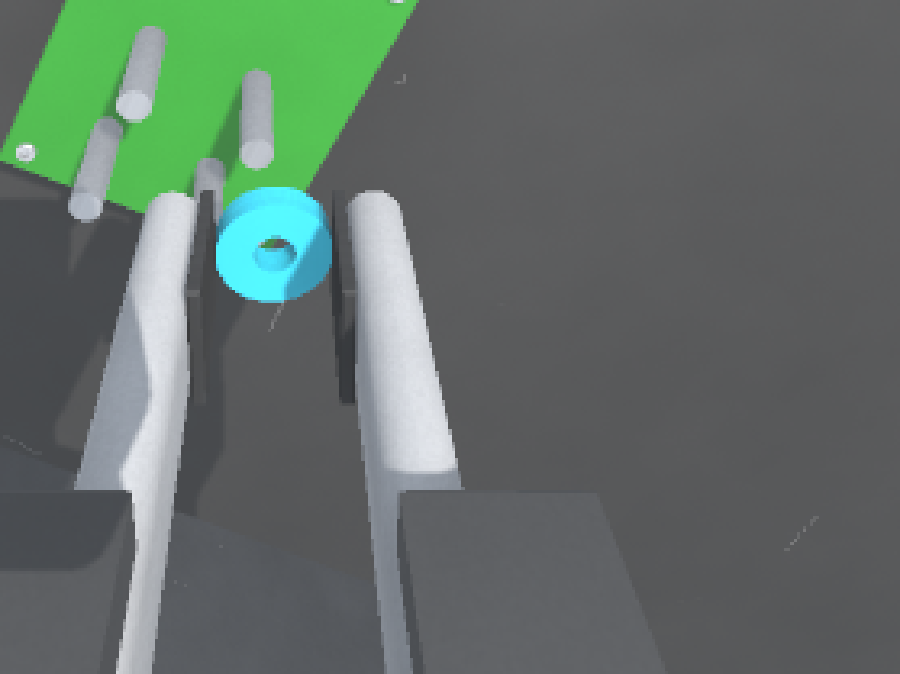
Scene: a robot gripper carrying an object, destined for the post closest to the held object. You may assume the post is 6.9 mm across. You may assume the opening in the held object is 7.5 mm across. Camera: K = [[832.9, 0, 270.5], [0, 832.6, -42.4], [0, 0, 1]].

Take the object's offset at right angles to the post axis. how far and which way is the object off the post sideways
3 mm right
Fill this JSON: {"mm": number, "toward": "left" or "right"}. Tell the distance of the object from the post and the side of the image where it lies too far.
{"mm": 3, "toward": "right"}
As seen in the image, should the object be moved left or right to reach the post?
Left
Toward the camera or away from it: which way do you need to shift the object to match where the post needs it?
Toward
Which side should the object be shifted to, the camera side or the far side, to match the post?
The camera side, 3 mm.
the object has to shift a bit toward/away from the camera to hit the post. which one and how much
toward, 3 mm
